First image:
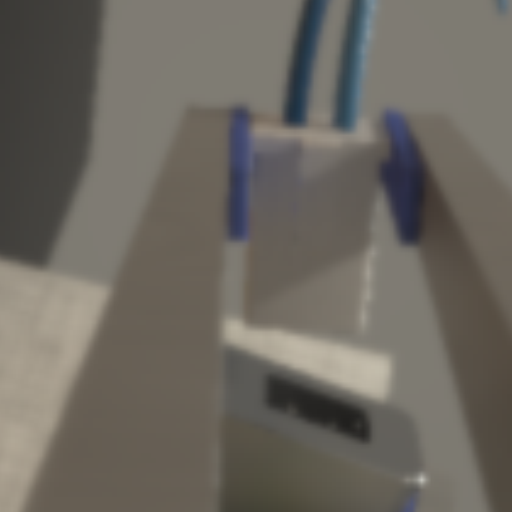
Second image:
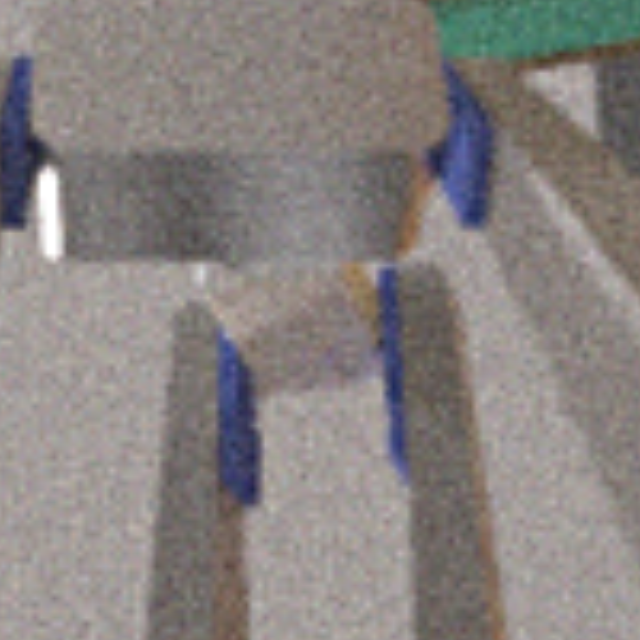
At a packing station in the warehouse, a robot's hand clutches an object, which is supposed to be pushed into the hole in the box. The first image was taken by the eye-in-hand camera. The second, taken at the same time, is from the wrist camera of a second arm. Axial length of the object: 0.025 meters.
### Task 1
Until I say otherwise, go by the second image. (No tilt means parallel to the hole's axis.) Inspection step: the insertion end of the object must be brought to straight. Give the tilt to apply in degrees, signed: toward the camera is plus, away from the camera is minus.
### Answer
-3.5°

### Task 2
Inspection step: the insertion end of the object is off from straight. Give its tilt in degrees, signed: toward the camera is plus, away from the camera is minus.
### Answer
3.5°

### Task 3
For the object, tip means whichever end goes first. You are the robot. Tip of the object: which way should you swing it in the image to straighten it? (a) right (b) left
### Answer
a

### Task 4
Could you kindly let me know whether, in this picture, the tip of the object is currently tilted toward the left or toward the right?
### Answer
The tip is tilted toward the left.

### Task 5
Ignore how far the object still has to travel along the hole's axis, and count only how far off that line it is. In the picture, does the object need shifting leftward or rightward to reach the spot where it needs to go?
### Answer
It needs shifting leftward.
